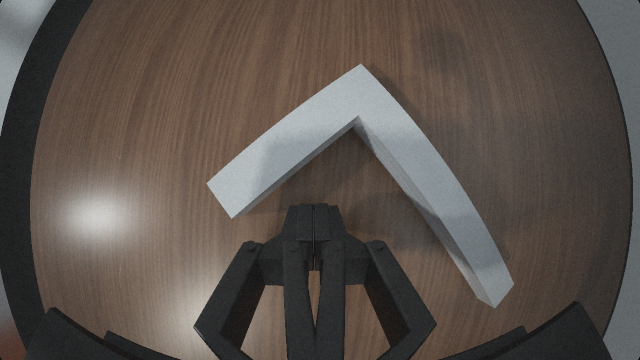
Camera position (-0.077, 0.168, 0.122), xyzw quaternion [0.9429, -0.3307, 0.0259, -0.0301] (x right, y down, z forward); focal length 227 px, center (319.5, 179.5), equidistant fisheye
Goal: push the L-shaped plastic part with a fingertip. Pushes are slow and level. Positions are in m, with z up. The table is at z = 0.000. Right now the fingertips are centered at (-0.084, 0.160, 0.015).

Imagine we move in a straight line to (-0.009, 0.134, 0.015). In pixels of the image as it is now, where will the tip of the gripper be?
(451, 166)

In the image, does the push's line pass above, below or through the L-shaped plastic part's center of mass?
Through it

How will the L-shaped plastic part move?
It slides along with almost no turn.

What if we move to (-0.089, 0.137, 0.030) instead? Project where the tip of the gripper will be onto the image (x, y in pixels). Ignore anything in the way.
(338, 273)

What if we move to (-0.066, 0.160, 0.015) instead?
(343, 195)
